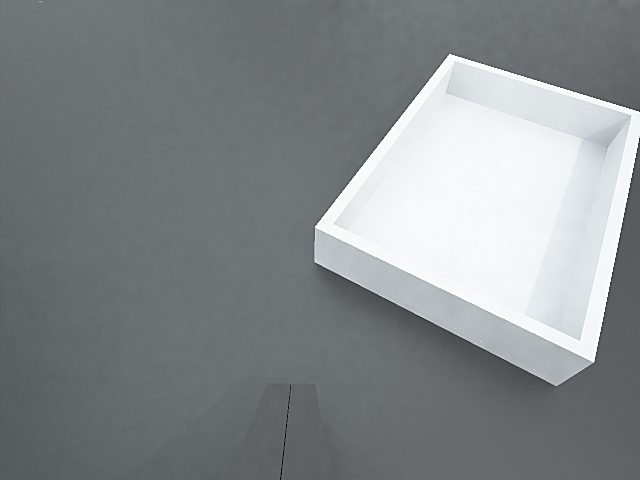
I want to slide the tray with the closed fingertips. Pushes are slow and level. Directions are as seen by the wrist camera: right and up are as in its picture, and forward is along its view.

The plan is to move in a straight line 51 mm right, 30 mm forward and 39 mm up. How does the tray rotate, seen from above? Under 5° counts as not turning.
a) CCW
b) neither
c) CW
b
